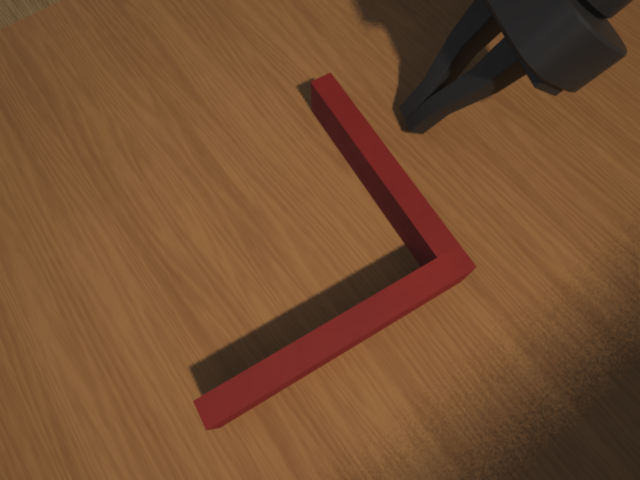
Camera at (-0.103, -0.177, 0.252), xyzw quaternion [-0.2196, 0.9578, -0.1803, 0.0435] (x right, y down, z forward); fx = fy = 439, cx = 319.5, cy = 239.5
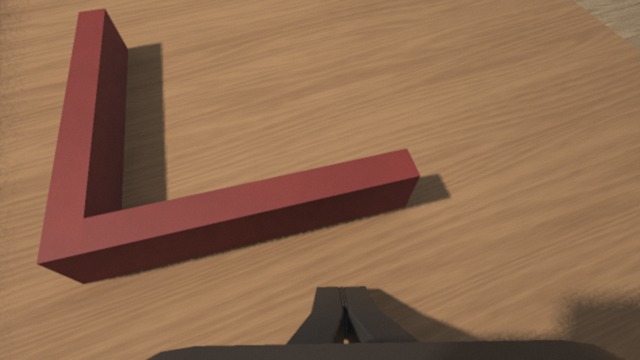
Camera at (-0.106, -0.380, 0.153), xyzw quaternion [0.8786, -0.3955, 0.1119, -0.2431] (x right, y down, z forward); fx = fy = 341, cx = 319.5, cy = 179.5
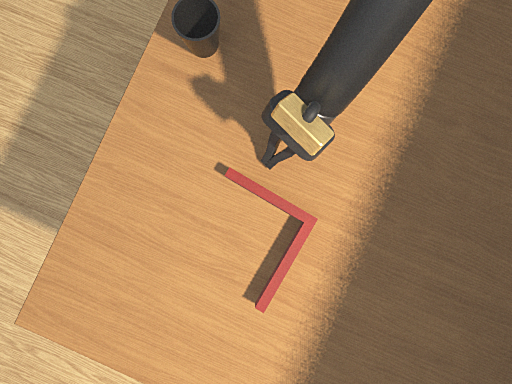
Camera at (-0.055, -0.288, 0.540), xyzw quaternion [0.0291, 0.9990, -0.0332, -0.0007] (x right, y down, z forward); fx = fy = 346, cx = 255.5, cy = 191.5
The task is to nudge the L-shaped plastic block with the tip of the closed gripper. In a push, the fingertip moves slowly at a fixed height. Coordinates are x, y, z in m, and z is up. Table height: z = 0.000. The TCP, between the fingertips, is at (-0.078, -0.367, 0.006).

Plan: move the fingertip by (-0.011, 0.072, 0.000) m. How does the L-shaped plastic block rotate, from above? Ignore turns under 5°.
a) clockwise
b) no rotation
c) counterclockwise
b
